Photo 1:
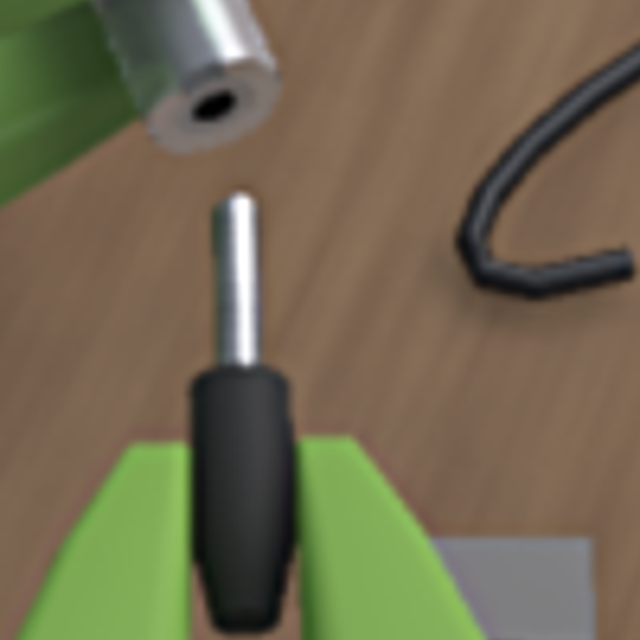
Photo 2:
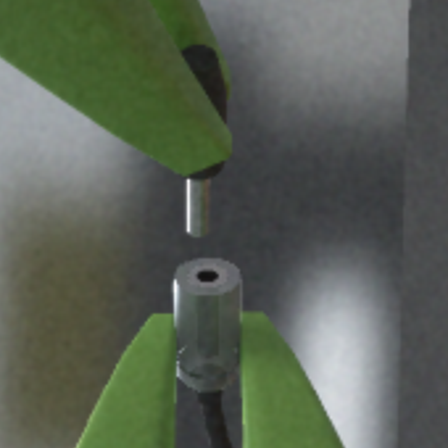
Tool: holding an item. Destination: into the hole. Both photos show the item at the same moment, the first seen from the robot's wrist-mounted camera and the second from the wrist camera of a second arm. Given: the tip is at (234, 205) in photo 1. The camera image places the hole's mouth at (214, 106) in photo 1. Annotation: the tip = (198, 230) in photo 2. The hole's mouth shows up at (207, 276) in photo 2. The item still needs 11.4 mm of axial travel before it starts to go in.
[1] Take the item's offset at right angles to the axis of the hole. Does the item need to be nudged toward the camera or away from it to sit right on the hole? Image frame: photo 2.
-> Away from it

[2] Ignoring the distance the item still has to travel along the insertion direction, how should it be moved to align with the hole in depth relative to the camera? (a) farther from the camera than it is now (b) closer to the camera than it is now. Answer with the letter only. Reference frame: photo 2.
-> a

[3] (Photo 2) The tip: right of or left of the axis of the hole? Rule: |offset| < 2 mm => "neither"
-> neither

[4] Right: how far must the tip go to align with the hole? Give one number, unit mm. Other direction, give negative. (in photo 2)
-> 1.6

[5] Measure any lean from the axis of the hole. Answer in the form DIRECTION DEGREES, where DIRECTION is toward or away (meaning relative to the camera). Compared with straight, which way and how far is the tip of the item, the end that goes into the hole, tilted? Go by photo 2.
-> away 19

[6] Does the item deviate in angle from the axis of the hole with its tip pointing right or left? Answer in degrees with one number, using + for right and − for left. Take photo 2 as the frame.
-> -1
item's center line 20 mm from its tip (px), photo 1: (239, 409)
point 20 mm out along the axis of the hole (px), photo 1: (294, 286)
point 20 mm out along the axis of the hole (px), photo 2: (206, 181)
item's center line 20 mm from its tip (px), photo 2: (198, 151)
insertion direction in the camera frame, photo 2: [0.03, 0.76, 0.65]
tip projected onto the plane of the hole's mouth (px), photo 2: (199, 283)
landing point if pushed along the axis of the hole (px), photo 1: (190, 103)

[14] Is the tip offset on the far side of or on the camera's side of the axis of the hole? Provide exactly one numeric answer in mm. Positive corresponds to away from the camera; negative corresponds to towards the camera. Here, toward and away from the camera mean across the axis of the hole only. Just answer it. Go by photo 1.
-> -2.0

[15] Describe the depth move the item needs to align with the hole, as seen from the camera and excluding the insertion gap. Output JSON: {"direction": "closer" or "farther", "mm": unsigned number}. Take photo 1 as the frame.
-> {"direction": "farther", "mm": 2.0}
